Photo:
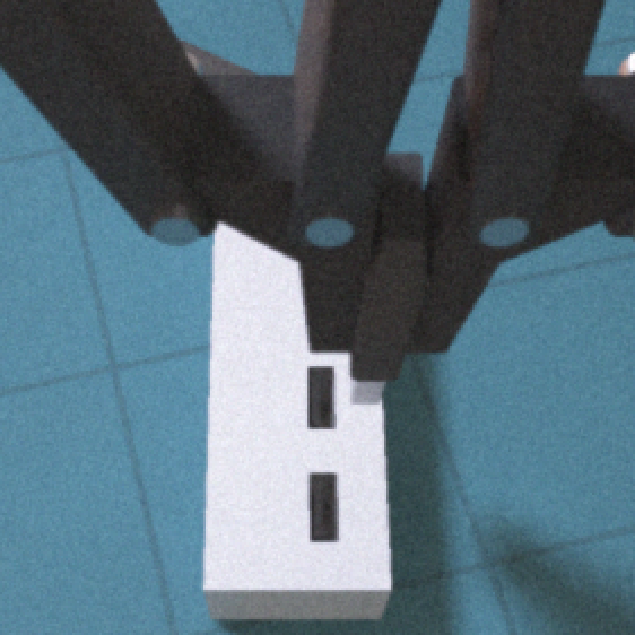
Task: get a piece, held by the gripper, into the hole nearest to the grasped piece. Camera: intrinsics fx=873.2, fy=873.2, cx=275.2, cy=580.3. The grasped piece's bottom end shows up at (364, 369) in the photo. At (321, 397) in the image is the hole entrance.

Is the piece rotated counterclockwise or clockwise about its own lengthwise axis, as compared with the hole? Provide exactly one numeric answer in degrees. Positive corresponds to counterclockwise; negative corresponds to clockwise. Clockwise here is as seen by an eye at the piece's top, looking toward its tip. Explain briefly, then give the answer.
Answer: Across its tip, its midline runs from (349, 369) to (379, 369)
Matched to the hole, that would run from (349, 369) to (379, 369)
So it's rolled about 0°
So: 0

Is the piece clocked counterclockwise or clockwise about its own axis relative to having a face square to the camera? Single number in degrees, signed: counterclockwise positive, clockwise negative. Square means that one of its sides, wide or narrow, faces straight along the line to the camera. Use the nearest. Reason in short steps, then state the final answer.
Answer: Across its tip, its midline runs from (349, 369) to (379, 369)
Square to the camera, that would run from (350, 366) to (378, 372)
So it's rolled about 13° counterclockwise
So: 13

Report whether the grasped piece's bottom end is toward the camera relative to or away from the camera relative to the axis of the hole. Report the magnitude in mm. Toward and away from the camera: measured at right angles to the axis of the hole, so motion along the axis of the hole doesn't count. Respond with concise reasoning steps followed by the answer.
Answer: Tip at (364, 369), hole at (321, 397)
Gap along the axis ≈ 12.3 mm
Pushed straight in, it lands at (357, 410)
Its miss has a component of 9.1 px toward the camera
Scale that way ≈ 5.15 px/mm
Offset = 9.1 / 5.15 = 1.8 mm
So: toward, 1.8 mm

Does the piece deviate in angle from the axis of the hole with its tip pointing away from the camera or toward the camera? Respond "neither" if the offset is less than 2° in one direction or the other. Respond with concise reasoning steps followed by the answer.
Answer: If it were straight, the piece would be seen about 34° from end-on
It's seen about 27° from end-on
Its top leans 34 - 27 = 7° toward the camera, so its tip points away from the camera
So: away

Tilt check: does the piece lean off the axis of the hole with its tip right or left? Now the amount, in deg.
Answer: left, 1°

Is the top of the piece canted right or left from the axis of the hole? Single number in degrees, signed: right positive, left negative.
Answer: 1

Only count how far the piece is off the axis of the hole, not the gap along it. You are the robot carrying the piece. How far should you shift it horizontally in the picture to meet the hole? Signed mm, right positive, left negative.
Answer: -6.3 mm

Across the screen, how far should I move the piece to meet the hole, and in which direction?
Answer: 6.3 mm to the left

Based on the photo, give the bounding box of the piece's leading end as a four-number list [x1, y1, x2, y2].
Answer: [349, 333, 380, 405]

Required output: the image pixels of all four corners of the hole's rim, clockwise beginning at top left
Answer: (306, 366), (334, 366), (336, 429), (307, 429)

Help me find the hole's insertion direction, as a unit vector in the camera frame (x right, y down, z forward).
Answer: [0.00, 0.34, 0.94]

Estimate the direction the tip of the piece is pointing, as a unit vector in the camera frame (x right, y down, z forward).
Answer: [0.00, 0.22, 0.98]

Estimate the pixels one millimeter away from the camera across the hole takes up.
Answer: 5.1

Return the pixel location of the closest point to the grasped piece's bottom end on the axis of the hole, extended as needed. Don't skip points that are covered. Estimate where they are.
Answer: (325, 354)
